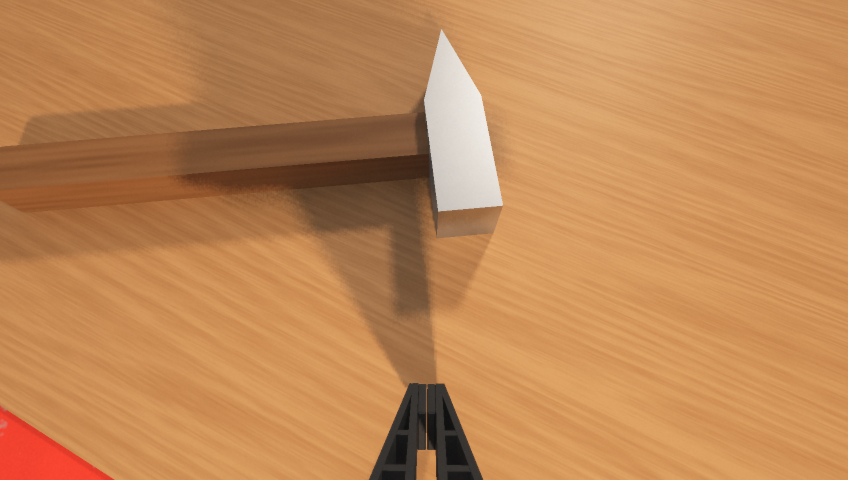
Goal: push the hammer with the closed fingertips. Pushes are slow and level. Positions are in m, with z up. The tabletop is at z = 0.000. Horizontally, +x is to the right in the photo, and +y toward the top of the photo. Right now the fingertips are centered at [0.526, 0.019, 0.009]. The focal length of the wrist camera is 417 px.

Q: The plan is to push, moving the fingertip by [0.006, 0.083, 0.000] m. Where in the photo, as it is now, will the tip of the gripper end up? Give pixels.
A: [443, 166]

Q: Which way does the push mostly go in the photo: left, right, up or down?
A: up

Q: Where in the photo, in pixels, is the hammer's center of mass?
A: [428, 147]

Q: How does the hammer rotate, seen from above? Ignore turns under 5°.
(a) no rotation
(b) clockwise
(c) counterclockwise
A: c

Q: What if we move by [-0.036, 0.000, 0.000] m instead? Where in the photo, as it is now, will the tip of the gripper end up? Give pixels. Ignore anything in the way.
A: [304, 400]

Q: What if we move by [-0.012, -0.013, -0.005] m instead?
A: [388, 447]
